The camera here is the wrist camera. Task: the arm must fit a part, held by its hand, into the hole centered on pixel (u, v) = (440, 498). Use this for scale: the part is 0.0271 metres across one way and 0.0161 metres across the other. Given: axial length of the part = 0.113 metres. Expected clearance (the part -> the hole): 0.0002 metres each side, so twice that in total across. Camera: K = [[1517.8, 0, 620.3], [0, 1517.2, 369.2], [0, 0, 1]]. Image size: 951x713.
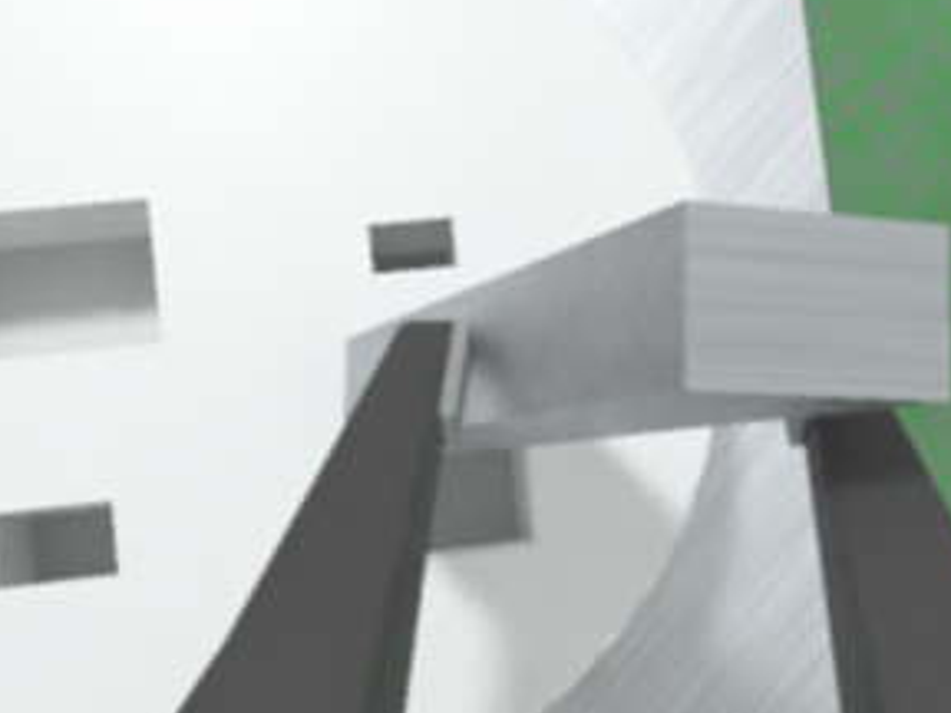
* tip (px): (430, 394)
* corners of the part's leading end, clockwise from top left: (345, 338), (512, 347), (511, 448), (343, 444)
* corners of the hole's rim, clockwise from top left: (346, 456), (521, 436), (533, 540), (357, 562)
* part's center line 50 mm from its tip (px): (551, 366)
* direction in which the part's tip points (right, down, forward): [-0.42, 0.08, 0.91]
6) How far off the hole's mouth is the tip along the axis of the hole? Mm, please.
Can't tell exactly when looking along the axis: probably 0 to 22 mm. A side view would settle it.
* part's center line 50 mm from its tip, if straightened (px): (432, 358)
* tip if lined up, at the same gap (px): (440, 497)
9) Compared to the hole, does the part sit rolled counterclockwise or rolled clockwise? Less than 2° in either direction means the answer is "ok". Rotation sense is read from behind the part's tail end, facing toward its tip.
clockwise
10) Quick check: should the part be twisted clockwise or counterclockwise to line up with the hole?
counterclockwise
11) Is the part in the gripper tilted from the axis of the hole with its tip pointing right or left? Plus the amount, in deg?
left, 17°
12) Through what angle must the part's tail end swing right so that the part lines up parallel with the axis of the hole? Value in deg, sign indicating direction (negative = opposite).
-17
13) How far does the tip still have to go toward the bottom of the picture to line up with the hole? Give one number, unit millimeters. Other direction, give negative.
16.0
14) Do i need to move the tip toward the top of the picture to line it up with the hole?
no
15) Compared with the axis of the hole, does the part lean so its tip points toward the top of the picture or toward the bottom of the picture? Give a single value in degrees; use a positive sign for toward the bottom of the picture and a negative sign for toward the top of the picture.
-1
